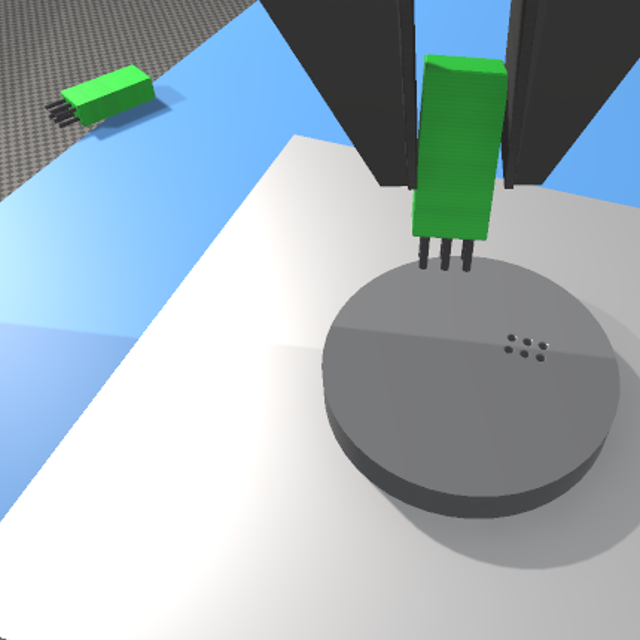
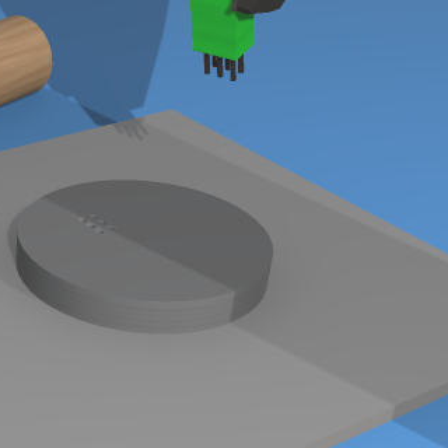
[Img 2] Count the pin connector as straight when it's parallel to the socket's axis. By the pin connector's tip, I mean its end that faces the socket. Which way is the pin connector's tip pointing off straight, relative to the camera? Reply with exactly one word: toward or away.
away

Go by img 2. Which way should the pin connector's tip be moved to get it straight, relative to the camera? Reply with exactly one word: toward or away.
toward

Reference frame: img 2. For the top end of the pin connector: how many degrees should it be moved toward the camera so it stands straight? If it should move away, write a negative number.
-11°

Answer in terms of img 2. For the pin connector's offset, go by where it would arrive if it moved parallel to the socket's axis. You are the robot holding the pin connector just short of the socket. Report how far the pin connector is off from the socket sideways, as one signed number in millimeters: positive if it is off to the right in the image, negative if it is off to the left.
+26.4 mm

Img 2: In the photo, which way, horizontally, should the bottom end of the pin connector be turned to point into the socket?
Left

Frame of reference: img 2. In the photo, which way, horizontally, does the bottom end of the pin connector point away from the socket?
Right

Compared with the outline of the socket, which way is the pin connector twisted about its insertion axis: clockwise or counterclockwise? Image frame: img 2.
It's twisted counterclockwise.
